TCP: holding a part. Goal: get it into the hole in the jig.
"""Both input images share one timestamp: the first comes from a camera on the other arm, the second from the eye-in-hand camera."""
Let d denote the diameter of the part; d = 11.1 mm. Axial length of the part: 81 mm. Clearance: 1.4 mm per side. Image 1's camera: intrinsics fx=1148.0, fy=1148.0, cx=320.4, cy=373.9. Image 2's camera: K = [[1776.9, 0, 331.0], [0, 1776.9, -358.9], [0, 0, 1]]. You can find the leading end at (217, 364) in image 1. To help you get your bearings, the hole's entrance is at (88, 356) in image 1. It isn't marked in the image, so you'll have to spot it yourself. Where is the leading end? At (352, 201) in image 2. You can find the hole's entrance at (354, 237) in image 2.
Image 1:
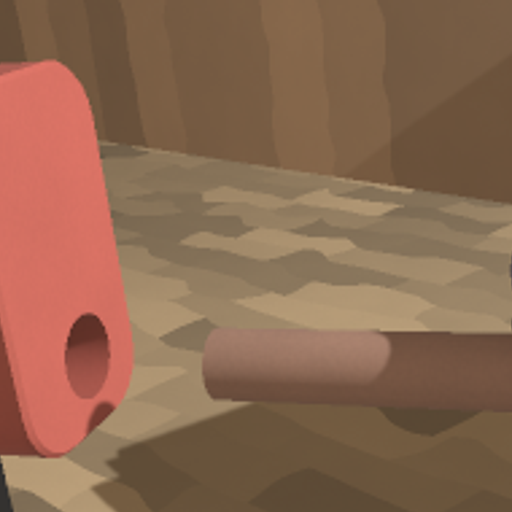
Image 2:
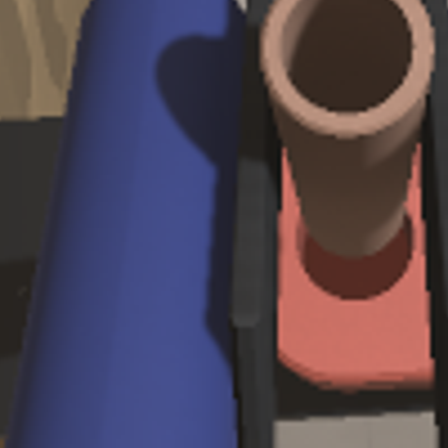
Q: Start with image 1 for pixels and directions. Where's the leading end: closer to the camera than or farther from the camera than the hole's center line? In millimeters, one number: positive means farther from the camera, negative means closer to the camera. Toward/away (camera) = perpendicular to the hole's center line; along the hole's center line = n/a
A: -1.1
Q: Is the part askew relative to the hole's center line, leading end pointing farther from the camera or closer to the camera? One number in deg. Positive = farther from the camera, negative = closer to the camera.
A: 0
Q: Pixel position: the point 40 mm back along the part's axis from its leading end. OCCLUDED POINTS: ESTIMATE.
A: (477, 371)
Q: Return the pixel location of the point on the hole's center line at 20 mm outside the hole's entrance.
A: (202, 360)
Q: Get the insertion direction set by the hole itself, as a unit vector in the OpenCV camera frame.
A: [-0.94, -0.03, 0.33]
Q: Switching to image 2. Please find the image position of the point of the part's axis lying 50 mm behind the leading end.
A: (349, 124)
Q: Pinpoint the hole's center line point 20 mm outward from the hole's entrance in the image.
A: (353, 217)
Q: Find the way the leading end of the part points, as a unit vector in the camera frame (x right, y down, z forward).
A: [0.02, 0.41, 0.91]
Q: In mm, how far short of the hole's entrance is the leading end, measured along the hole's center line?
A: 23.1 mm
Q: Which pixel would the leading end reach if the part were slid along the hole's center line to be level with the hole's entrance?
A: (354, 226)
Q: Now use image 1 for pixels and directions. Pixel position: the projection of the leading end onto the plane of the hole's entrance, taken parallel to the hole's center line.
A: (84, 359)
